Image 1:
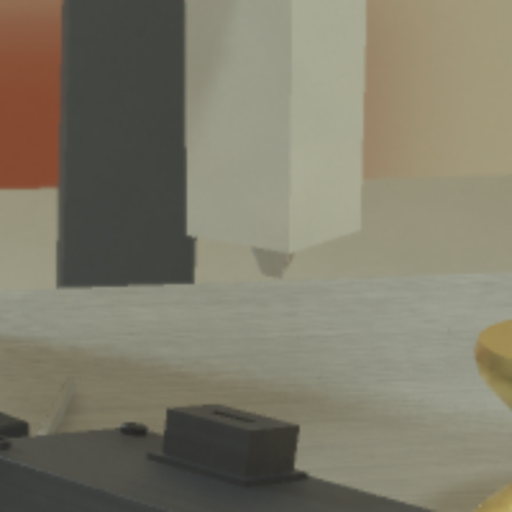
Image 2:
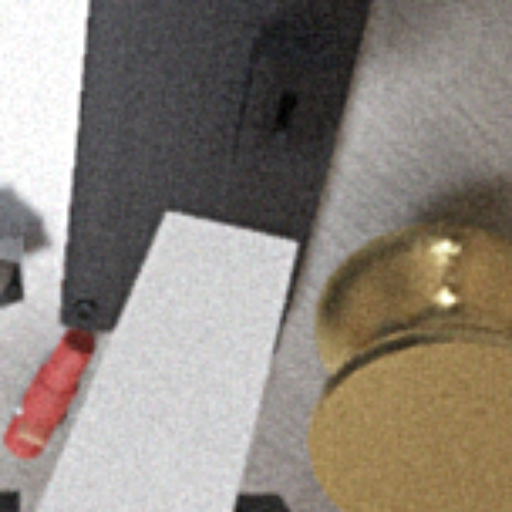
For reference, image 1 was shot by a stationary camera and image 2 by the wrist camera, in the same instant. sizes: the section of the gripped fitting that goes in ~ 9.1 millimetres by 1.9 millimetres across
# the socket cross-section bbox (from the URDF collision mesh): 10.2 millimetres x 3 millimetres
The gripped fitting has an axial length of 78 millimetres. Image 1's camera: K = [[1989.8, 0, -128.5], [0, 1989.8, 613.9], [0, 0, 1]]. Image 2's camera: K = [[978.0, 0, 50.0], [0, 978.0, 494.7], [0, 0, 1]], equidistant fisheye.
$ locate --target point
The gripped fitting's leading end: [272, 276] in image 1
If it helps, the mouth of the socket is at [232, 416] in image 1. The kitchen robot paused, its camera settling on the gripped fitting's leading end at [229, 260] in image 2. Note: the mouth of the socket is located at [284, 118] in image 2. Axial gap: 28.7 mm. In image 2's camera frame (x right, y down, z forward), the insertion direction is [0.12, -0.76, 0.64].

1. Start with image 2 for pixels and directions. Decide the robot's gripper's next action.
Tilt the gripped fitting's rear end 11° right and 2° to the far side, pivoting on its tip. Shift the gripped fitting 11.2 mm right and 9.6 mm to the near side. Then guide it straight in.
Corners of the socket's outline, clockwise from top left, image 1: [207, 412], [218, 411], [258, 421], [247, 422]
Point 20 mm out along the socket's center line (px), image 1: [246, 312]
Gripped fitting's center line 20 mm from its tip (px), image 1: [273, 164]
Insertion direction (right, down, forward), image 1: [-0.07, 0.95, 0.29]
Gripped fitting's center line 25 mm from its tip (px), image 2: [197, 360]
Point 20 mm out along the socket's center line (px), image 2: [293, 175]
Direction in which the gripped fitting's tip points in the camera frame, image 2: [0.31, -0.73, 0.61]
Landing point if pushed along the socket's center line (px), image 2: [226, 168]
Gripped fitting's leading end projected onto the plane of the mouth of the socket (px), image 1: [252, 432]
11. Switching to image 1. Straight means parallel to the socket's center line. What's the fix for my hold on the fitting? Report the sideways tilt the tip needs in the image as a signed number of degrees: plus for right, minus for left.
-7°
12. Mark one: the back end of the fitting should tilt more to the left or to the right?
right
